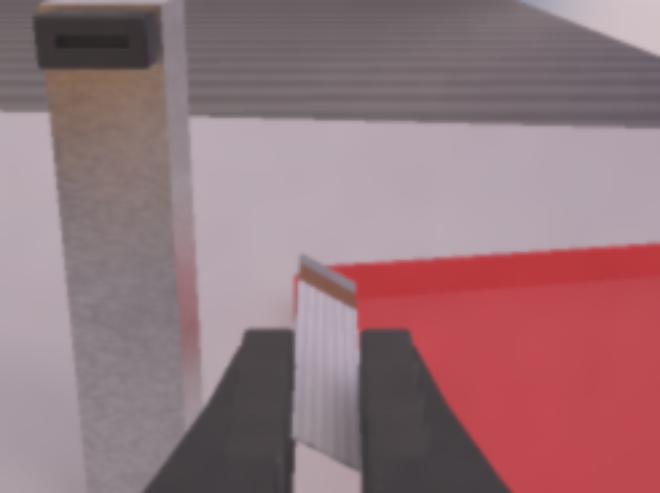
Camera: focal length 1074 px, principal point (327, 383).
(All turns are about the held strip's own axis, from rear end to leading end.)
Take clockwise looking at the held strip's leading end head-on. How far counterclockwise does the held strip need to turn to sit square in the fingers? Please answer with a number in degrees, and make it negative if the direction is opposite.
-30

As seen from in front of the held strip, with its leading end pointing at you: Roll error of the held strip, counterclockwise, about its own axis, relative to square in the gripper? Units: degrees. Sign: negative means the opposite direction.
+30

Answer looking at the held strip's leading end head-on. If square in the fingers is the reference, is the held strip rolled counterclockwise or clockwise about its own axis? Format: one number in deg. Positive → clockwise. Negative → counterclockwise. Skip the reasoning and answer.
-30
